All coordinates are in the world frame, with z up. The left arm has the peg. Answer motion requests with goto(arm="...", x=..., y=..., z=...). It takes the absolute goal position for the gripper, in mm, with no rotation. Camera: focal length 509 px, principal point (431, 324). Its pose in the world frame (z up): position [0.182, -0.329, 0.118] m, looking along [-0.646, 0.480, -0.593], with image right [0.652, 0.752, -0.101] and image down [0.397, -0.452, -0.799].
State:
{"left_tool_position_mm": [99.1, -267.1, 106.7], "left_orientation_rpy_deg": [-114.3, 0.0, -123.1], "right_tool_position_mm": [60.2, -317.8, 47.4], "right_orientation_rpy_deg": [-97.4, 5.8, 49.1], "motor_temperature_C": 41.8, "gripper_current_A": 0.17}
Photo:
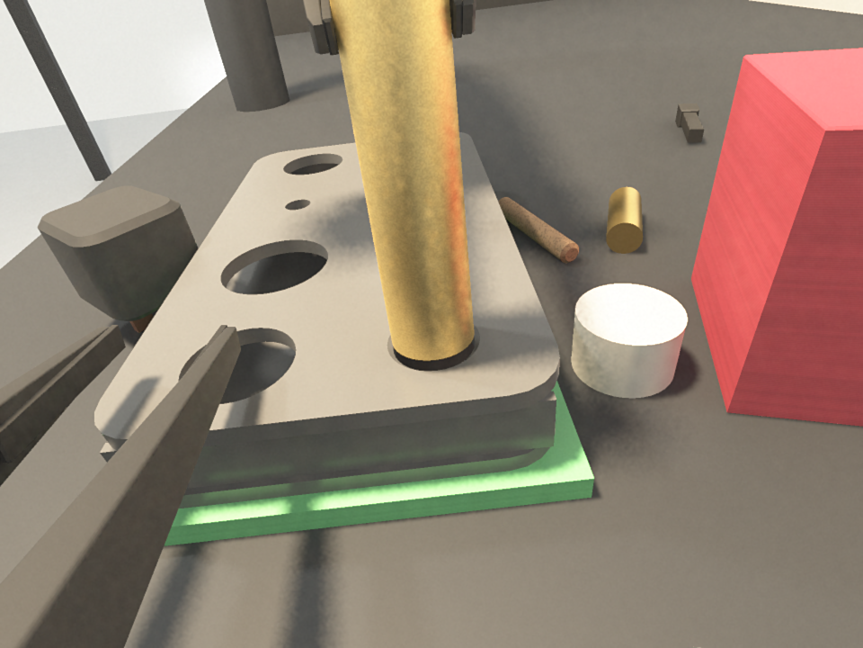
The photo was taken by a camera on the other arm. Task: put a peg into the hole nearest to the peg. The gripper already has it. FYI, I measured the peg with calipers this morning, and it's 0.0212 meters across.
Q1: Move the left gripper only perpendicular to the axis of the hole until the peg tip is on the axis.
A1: goto(arm="left", x=97.4, y=-265.8, z=106.7)

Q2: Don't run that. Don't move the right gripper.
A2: goto(arm="right", x=60.2, y=-317.8, z=47.4)
